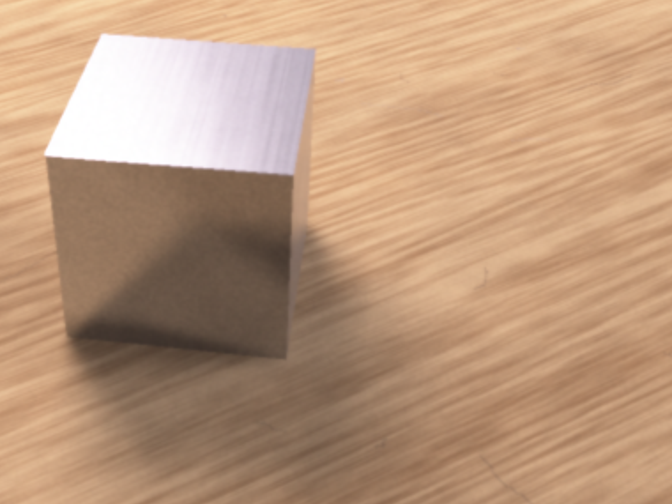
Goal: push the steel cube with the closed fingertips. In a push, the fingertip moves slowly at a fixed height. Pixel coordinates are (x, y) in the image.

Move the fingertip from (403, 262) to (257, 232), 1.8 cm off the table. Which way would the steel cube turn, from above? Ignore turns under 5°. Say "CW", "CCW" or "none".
none
